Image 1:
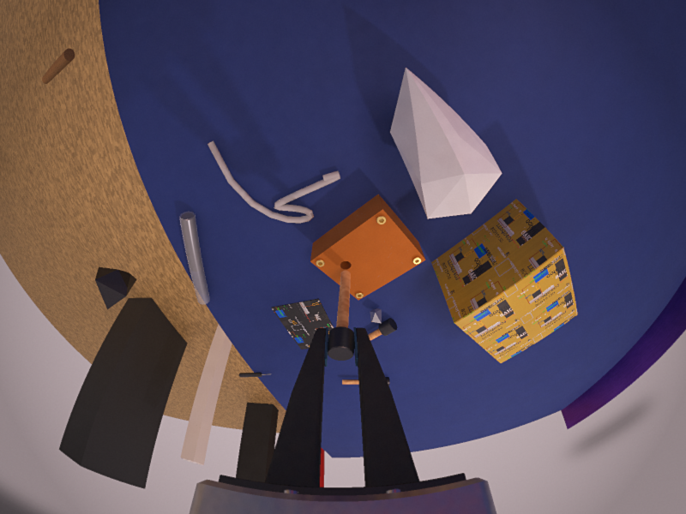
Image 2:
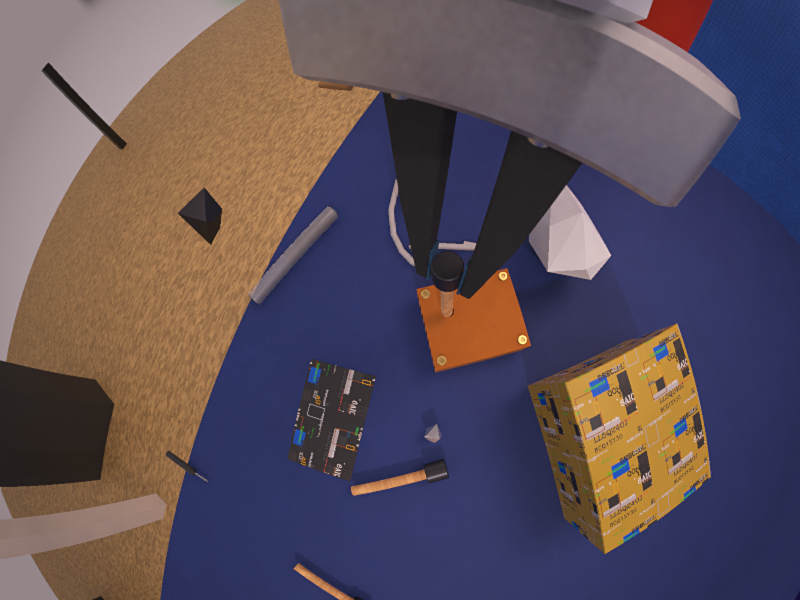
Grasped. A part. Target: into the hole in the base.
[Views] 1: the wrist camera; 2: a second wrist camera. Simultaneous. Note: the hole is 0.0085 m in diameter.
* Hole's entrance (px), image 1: (345, 265)
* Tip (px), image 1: (345, 274)
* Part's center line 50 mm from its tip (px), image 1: (342, 325)
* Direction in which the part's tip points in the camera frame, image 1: [0.05, -0.60, 0.80]
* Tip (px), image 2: (446, 311)
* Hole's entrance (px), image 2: (448, 311)
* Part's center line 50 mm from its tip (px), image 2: (447, 282)
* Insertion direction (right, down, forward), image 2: [0.10, 0.28, 0.95]
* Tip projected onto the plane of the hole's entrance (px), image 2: (446, 314)
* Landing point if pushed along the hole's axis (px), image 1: (345, 267)
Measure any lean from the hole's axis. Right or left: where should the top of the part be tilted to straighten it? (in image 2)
right
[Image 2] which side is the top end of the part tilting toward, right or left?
left
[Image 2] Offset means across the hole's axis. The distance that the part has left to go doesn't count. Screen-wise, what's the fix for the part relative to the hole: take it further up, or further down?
Take it further up on the screen.
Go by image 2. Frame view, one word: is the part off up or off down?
down
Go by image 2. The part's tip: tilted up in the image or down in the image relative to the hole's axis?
Down
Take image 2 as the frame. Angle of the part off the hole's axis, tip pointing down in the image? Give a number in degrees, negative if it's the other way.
3
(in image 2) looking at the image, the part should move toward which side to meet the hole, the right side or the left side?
the right side
